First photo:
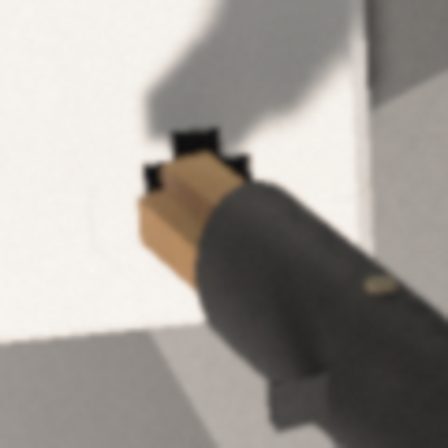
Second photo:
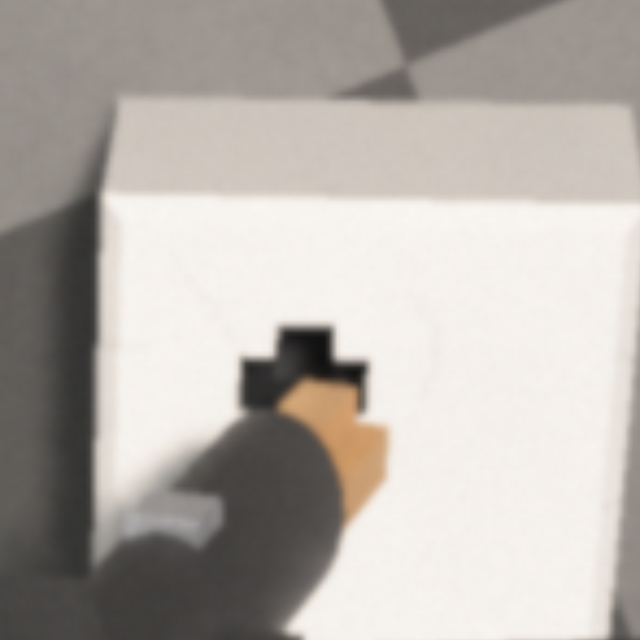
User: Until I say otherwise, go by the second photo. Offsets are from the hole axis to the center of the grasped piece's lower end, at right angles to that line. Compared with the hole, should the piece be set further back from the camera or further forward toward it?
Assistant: Further forward

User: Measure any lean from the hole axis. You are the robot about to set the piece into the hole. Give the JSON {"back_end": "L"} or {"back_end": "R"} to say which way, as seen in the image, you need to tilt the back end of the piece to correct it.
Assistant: {"back_end": "R"}

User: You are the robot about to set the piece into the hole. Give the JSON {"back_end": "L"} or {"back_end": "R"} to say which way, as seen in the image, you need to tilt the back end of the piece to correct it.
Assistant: {"back_end": "R"}

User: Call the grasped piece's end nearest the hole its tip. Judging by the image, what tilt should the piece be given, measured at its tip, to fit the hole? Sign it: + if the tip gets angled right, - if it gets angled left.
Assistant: -16°

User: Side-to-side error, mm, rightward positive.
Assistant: 1.5 mm
